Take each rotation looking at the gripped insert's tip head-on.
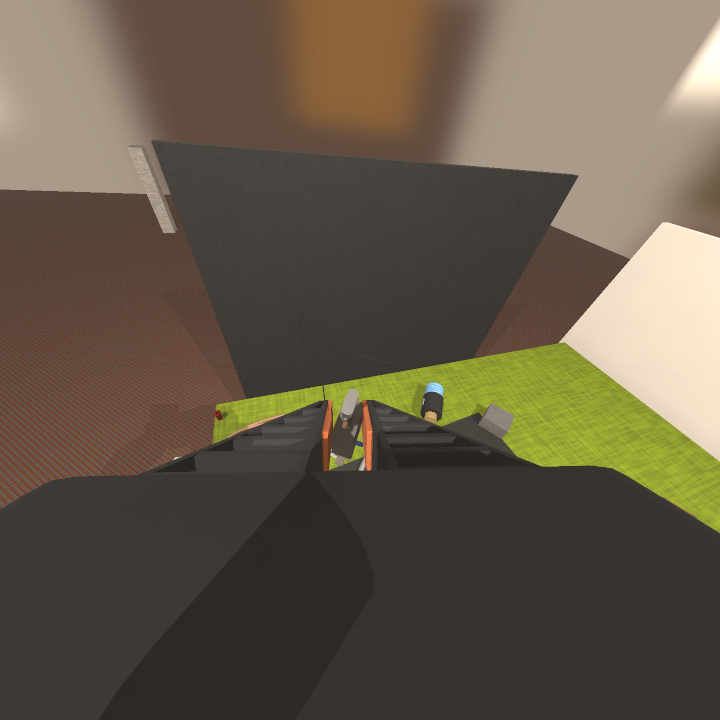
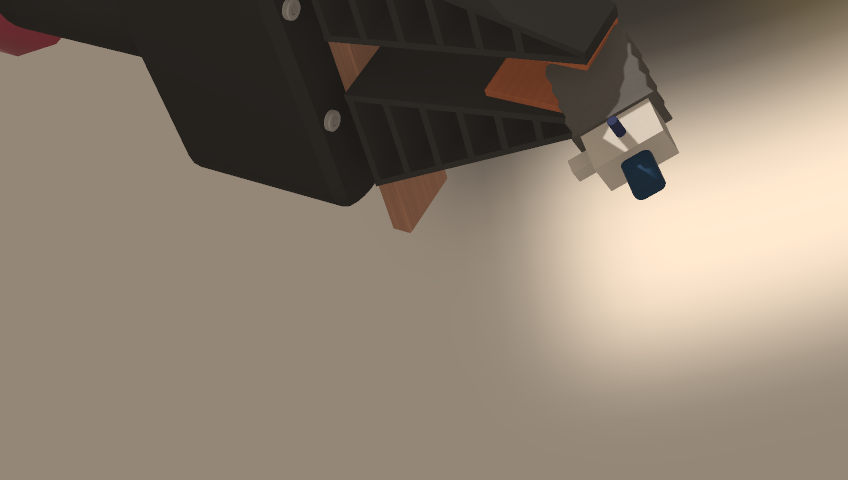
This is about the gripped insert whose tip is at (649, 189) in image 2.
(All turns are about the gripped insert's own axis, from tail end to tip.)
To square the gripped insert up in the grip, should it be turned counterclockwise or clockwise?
Clockwise
